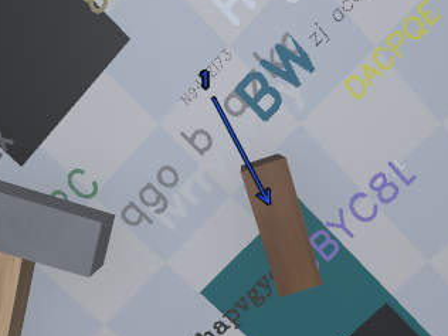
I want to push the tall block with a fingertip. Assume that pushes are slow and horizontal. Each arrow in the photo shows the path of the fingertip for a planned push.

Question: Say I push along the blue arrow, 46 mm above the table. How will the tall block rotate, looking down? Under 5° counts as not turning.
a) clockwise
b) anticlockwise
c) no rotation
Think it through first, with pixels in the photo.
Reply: The push goes from [213, 98] to [268, 202].
In the photo, it goes mostly down.
The center of mass is at [278, 220]. Projected to the push's height, it's at [280, 224].
The push's line passes through the center of mass.
Pushing down, through the center of mass, slides it with almost no turn.
Answer: c
